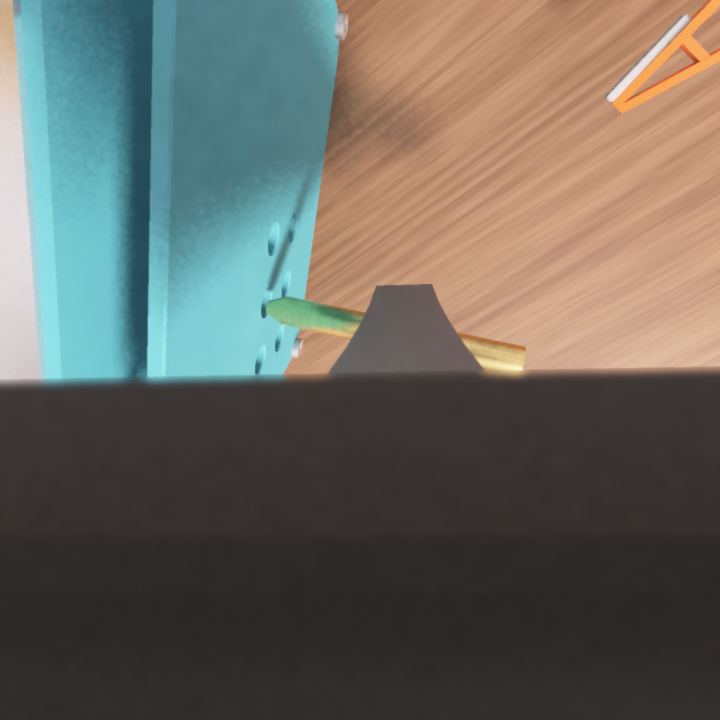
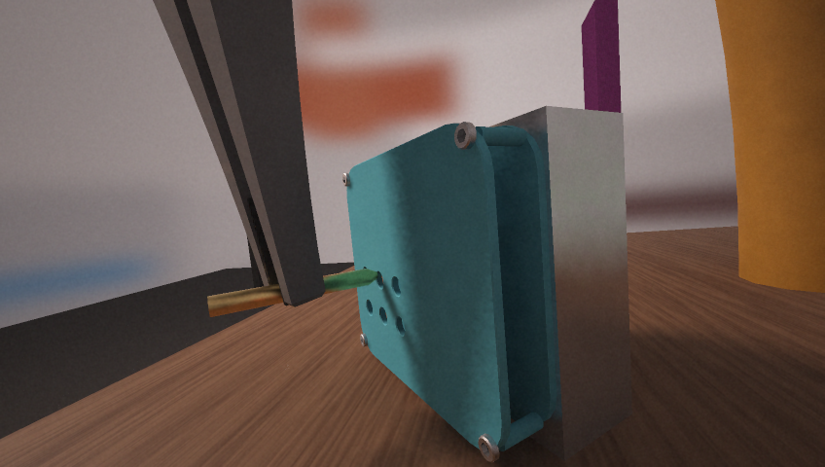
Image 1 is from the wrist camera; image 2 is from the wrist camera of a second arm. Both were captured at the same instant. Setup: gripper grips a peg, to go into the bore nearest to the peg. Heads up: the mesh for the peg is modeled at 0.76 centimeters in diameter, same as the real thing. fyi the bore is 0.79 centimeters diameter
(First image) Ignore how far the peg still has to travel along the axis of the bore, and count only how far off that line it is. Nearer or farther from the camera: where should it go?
farther
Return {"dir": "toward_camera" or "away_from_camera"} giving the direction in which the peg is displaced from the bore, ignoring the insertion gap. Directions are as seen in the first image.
{"dir": "toward_camera"}
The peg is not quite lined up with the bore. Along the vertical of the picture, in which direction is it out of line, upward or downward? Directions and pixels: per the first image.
Downward
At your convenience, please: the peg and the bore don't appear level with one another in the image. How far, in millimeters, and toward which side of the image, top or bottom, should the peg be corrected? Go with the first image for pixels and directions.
Toward the top, 1.0 mm
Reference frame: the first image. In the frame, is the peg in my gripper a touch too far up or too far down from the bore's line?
down
